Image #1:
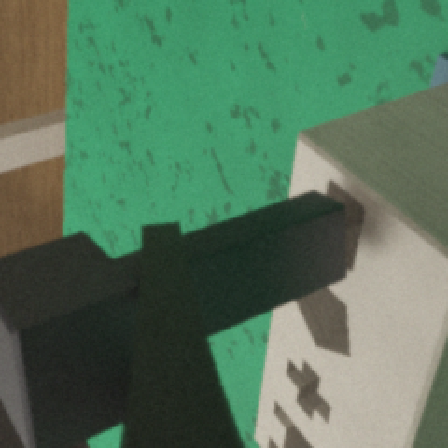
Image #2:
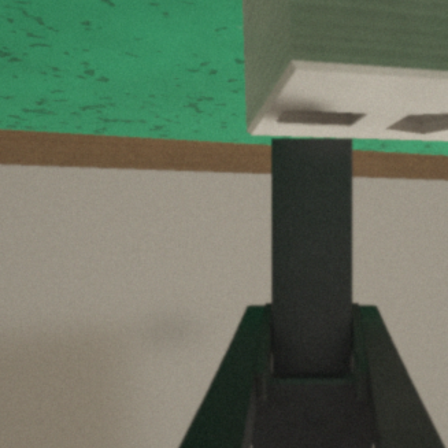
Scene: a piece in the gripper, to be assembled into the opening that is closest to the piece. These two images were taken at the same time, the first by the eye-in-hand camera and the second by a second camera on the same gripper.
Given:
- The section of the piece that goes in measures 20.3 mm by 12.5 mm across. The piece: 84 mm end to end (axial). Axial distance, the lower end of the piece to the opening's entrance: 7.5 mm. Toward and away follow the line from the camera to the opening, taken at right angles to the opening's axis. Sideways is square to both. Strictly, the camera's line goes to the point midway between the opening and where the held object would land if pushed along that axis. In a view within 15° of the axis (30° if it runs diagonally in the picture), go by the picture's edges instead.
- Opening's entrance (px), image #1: (339, 225)
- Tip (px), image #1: (329, 233)
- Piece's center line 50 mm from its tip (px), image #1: (153, 301)
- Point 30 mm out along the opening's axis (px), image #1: (246, 265)
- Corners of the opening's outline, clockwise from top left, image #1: (327, 177), (365, 208), (351, 273), (316, 240)
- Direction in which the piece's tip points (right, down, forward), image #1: [0.86, -0.20, 0.48]
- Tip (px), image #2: (312, 143)
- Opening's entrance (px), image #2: (319, 119)
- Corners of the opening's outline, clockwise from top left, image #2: (285, 110), (367, 113), (349, 126), (274, 124)
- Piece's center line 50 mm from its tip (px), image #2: (312, 335)
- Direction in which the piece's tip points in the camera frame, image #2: [0.00, -1.00, -0.01]
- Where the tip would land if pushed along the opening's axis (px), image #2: (311, 114)
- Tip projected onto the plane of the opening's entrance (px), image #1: (351, 224)
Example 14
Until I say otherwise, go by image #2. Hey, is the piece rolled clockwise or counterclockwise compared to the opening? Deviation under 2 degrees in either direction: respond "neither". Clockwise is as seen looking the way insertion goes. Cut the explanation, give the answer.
Counterclockwise
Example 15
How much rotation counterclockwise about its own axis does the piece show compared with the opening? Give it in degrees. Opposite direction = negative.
16
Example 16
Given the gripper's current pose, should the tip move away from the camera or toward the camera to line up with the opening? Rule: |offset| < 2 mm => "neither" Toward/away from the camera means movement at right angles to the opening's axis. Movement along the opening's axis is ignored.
Away
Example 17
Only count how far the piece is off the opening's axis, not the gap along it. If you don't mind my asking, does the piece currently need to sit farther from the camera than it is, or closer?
farther
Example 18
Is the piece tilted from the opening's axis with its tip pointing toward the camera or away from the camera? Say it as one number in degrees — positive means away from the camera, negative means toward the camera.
0
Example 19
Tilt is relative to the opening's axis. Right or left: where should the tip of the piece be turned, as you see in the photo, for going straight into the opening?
left
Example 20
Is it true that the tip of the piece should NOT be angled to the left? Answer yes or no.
no
